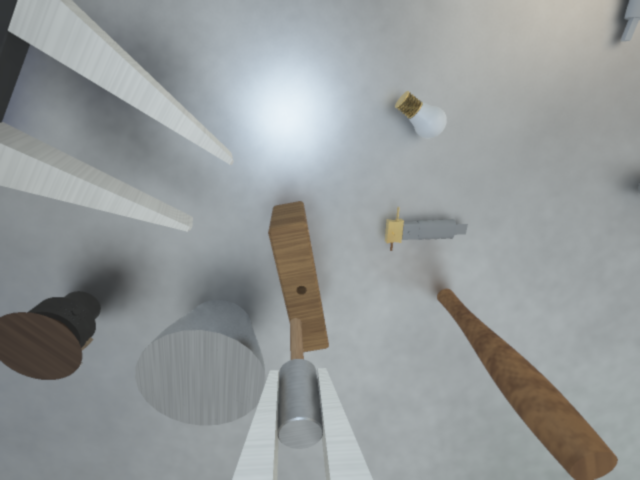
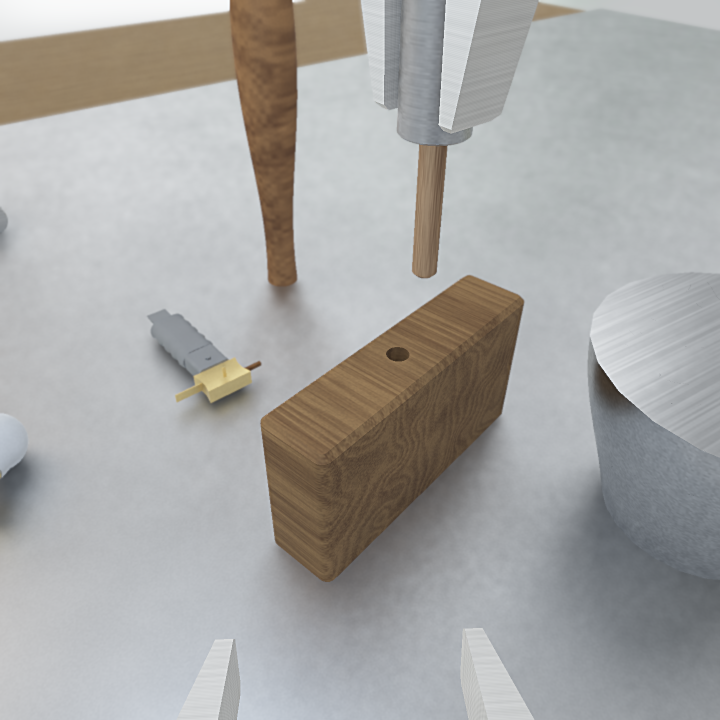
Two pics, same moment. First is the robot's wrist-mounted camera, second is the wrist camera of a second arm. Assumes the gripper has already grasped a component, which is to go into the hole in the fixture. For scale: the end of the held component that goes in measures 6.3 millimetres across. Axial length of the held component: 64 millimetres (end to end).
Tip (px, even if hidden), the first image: (295, 321)
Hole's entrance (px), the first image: (301, 290)
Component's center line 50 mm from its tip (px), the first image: (299, 401)
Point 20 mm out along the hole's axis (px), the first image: (302, 309)
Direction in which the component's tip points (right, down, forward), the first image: [-0.05, -0.39, 0.92]
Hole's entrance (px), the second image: (397, 354)
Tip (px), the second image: (424, 274)
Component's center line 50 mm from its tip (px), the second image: (439, 62)
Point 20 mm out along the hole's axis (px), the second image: (401, 294)
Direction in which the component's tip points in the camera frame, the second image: [0.00, 0.79, 0.62]
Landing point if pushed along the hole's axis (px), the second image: (417, 356)
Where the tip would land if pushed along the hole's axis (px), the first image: (294, 295)
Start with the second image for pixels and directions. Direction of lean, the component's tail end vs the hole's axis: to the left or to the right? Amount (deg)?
0 degrees
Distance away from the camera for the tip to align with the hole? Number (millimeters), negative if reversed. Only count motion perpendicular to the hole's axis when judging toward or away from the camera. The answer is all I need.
+0.6
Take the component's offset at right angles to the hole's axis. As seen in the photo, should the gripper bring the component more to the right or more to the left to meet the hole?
It should bring it more to the left.
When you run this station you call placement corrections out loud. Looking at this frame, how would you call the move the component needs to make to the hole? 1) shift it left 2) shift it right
1
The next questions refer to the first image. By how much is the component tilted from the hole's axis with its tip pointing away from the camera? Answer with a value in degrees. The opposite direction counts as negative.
0
